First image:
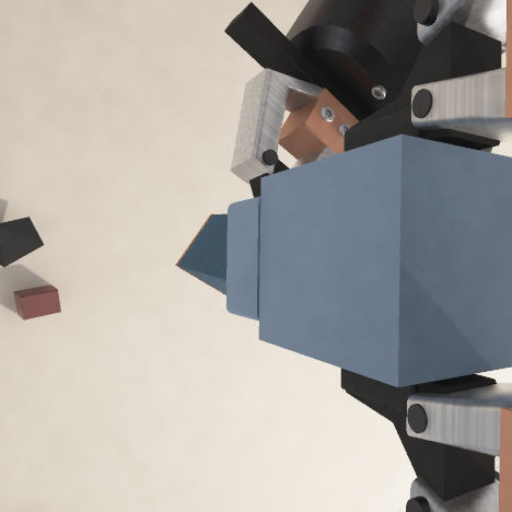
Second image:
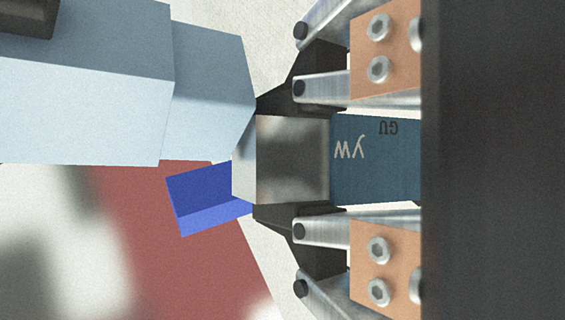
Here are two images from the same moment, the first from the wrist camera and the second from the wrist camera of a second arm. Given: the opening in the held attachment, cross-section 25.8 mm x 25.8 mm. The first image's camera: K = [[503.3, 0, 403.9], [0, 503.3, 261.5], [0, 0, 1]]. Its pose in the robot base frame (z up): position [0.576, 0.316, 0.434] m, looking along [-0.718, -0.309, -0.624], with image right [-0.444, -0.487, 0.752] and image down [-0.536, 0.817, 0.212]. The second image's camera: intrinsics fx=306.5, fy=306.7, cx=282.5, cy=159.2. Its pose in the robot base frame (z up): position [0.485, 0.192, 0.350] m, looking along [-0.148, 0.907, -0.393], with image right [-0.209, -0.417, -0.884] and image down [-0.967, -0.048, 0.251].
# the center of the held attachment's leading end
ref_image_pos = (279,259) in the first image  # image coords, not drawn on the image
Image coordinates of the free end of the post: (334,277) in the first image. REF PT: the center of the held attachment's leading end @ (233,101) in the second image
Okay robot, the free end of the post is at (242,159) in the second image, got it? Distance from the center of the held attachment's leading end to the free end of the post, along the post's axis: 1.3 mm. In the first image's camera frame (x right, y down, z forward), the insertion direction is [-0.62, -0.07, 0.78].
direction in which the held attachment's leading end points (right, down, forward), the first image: [-0.61, -0.01, 0.79]
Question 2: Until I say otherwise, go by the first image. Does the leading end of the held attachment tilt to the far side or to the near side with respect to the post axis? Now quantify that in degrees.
1° to the far side
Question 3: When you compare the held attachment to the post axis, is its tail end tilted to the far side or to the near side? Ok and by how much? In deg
1° to the near side
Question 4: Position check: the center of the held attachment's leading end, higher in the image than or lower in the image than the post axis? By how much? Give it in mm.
2.5 mm higher
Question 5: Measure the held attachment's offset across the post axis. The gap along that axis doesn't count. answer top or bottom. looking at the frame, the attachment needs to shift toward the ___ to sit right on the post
bottom
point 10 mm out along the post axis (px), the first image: (352,280)
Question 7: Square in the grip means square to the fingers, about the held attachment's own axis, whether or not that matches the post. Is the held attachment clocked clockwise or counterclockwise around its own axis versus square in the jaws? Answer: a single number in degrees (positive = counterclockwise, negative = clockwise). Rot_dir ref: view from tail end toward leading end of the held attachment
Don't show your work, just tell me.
0
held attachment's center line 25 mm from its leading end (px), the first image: (323,259)
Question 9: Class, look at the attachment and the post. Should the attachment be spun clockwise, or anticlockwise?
clockwise
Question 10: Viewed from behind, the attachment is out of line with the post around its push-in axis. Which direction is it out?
Counterclockwise
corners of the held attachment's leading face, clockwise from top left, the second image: (241,32), (257,106), (227,163), (217,97)
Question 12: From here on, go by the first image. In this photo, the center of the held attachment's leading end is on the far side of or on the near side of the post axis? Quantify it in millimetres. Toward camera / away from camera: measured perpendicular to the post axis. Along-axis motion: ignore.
19.3 mm to the near side
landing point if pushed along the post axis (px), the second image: (237,101)
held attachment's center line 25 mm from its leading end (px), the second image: (148,90)
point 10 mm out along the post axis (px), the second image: (209,159)
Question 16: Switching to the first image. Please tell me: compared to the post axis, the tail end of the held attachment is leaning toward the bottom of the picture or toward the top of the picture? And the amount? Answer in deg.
3° up
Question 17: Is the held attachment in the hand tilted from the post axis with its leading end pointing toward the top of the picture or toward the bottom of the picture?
down
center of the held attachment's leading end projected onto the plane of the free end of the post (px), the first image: (277,258)
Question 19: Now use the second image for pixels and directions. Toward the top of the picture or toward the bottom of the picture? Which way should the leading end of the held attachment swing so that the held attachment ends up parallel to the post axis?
up
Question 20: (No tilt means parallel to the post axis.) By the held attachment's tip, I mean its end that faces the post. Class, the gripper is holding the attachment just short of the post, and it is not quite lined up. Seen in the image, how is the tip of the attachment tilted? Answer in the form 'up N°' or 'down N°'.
down 2°
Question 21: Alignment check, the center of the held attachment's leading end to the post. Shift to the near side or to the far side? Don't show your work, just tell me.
near side
